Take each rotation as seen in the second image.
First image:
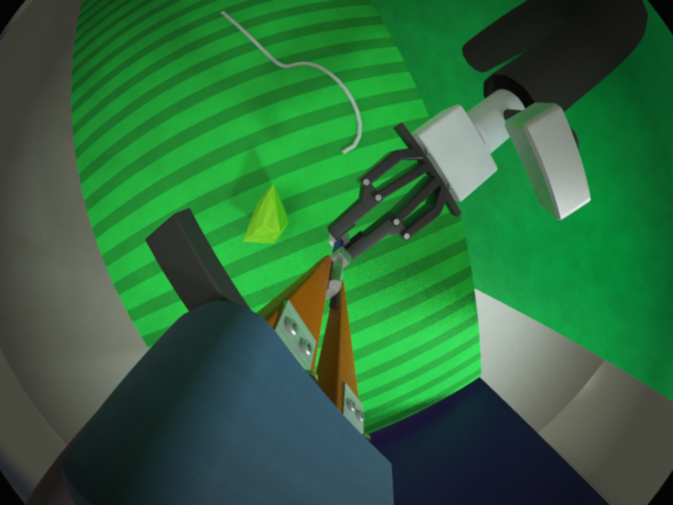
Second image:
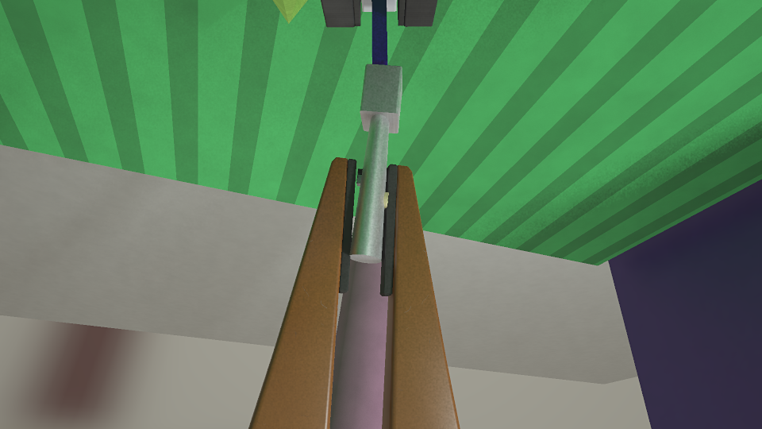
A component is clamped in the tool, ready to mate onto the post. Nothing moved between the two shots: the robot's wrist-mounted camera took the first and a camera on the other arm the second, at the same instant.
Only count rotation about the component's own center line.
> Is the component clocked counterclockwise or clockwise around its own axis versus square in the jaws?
counterclockwise
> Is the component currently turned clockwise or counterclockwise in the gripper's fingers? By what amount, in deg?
15° counterclockwise
